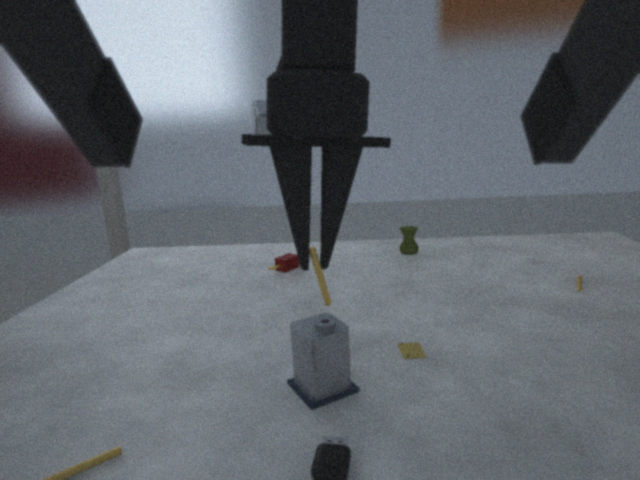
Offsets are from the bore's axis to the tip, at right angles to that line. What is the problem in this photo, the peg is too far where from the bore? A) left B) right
B
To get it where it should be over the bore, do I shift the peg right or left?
left
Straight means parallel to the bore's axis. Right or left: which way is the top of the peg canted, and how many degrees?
Left, 12 degrees
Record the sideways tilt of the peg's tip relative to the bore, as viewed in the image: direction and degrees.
Right, 12°
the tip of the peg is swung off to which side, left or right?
right
